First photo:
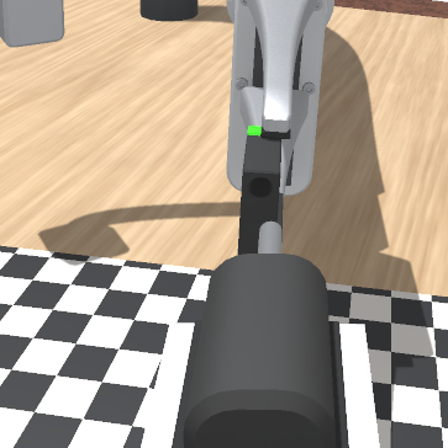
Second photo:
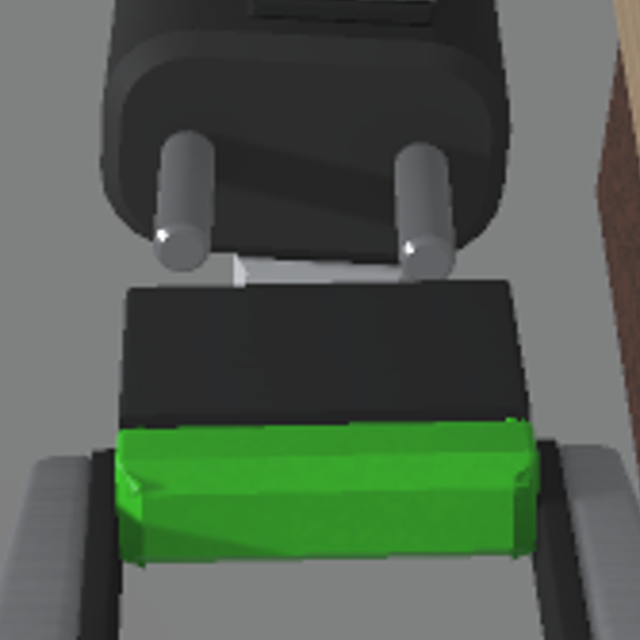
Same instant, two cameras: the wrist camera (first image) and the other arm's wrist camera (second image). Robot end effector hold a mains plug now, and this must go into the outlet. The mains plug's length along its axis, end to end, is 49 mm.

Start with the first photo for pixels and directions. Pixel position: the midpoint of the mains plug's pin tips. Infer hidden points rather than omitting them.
(271, 270)
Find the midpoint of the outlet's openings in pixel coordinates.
(258, 227)
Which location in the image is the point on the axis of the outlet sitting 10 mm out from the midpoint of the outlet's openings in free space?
(256, 254)
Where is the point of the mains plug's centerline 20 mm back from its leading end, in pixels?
(267, 344)
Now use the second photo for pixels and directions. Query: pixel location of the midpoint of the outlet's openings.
(318, 329)
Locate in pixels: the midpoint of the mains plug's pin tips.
(304, 257)
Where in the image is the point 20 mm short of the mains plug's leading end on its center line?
(304, 135)
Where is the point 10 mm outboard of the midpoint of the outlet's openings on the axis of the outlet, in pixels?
(315, 260)
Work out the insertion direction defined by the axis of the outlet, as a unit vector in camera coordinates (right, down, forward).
[0.02, 0.55, -0.83]
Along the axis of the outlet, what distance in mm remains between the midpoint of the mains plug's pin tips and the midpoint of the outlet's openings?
16.2 mm
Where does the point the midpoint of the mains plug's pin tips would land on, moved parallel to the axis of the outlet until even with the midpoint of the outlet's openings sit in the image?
(309, 369)
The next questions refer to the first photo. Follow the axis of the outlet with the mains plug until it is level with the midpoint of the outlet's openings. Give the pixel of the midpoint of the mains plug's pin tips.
(273, 225)
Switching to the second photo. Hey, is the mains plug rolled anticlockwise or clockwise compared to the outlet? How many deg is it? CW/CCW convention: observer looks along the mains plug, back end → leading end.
4° anticlockwise
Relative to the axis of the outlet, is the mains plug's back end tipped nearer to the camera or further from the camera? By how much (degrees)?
0°
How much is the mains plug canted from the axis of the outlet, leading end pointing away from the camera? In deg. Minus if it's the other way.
0
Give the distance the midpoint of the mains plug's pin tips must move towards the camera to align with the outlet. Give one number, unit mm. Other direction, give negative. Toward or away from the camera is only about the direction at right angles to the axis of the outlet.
3.3
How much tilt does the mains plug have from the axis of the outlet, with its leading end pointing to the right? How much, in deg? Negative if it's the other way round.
-1
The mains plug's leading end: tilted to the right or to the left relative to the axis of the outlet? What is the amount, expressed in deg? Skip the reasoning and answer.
1° left
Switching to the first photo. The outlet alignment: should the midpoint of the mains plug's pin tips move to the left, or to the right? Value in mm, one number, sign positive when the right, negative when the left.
-3.3
